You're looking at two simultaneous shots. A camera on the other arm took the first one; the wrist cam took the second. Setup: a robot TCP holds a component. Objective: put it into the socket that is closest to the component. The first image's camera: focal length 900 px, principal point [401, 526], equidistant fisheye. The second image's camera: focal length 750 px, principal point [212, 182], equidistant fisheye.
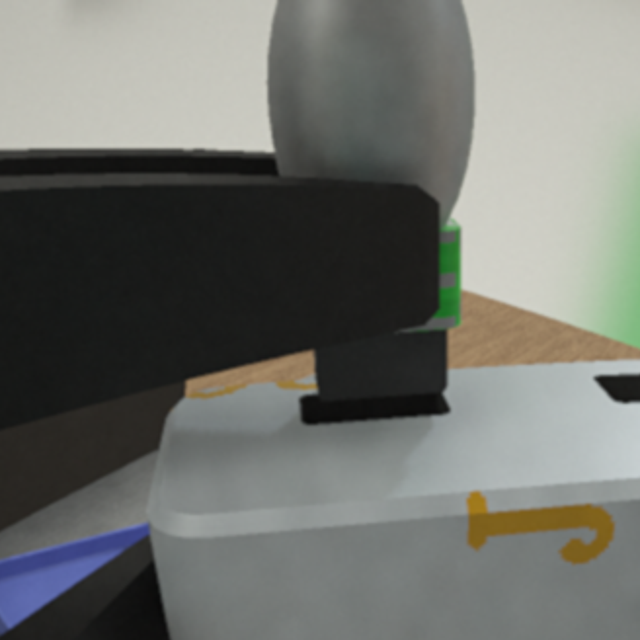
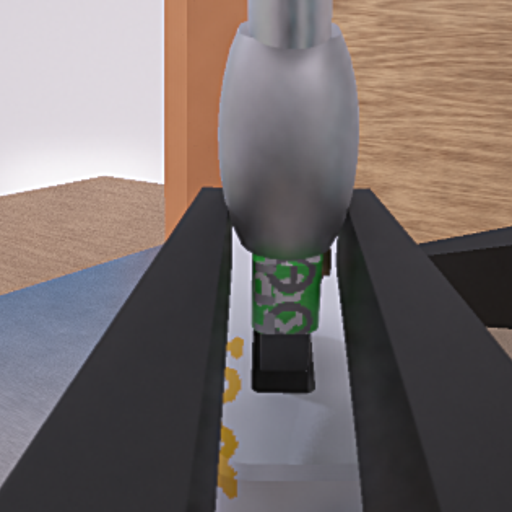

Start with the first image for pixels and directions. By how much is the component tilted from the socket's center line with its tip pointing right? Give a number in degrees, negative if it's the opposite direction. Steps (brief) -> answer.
Tip at [379, 386]
30 mm back along its center line: [371, 93]
If it were straight, that would be at [371, 93]
The difference has a component of 0.4 px left
At about 10.72 px/mm, that's 0.4 / 10.72 = 0.0 mm
Its back end leans asin(0.0 / 30) = 0° that way
So: 0
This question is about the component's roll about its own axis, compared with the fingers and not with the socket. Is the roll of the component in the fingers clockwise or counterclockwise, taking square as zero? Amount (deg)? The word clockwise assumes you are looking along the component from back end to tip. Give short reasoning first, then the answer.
Across its tip, its midline runs from [319, 390] to [439, 381]
Square in the fingers, that would run from [319, 390] to [439, 381]
So it's rolled about 0°
So: 0°
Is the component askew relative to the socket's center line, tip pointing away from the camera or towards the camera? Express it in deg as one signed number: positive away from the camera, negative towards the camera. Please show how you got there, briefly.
If it were straight, the component would be seen about 68° from end-on
It's seen about 68° from end-on
Its back end leans 68 - 68 = 0°
So: 0
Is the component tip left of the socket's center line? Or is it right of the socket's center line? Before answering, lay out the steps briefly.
Tip at [379, 386], socket at [373, 404]
Gap along the axis ≈ 2.0 mm
Pushed straight in, it lands at [380, 403]
Its miss has a component of 7.3 px right
Scale that way ≈ 9.55 px/mm
Offset = 7.3 / 9.55 = 0.8 mm
So: right
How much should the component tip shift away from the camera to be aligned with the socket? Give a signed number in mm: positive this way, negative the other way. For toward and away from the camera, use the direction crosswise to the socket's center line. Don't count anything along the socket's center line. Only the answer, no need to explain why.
-0.1
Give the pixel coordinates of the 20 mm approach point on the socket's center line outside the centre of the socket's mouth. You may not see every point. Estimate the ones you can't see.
[366, 215]
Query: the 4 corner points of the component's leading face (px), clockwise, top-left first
[318, 380], [434, 372], [444, 392], [321, 401]
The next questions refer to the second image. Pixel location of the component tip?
[282, 343]
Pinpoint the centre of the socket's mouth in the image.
[282, 358]
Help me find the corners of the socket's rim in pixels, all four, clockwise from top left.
[254, 327], [309, 328], [314, 392], [252, 392]
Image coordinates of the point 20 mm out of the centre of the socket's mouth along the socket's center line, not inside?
[286, 229]
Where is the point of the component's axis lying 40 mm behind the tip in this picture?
[289, 55]
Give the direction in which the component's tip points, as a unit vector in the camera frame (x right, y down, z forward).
[0.02, 0.92, 0.39]
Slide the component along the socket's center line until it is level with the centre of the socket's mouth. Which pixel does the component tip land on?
[282, 355]
